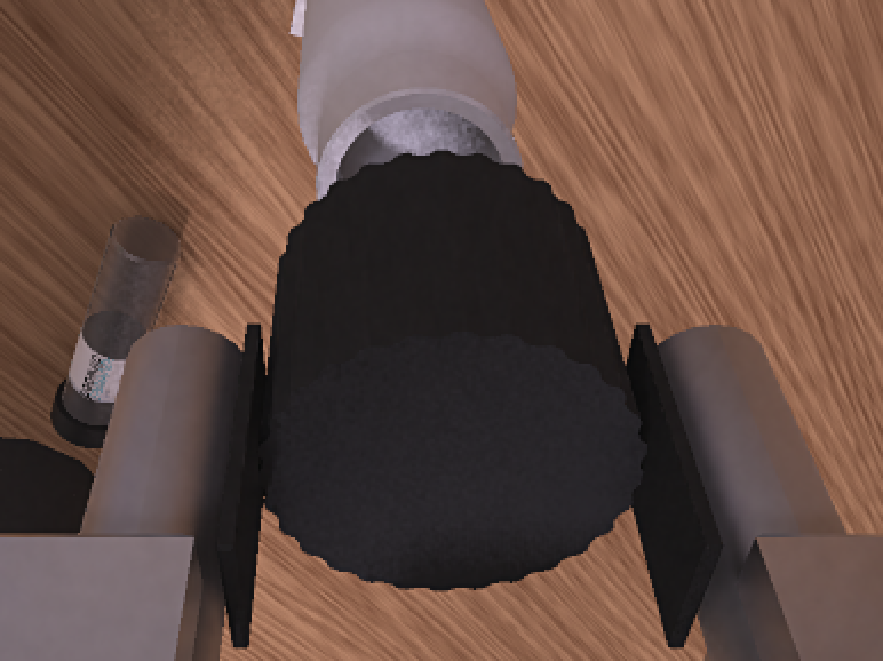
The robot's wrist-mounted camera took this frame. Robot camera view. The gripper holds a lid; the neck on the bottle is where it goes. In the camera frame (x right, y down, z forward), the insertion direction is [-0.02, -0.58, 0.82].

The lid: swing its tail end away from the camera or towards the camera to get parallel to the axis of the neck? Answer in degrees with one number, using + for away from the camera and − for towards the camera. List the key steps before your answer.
If it were straight, the lid would be seen about 32° from end-on
It's seen about 38° from end-on
Its tail end leans 38 - 32 = 6° away from the camera, so its leading end points towards the camera
Final answer: -6
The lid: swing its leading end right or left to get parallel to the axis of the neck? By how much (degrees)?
3 degrees left
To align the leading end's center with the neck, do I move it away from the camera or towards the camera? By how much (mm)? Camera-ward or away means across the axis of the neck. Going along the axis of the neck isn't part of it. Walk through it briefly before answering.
Leading end at x=434, y=288, neck at x=420, y=190
Gap along the axis ≈ 28.5 mm
Pushed straight on, it lands at x=416, y=176
Its miss has a component of 14.8 px towards the camera
Scale that way ≈ 6.91 px/mm
Offset = 14.8 / 6.91 = 2.1 mm
Final answer: 2.1 mm away
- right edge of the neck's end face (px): x=519, y=173
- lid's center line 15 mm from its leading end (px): x=442, y=384
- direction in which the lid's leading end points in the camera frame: [0.00, -0.67, 0.74]
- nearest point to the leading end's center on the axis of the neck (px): x=438, y=304
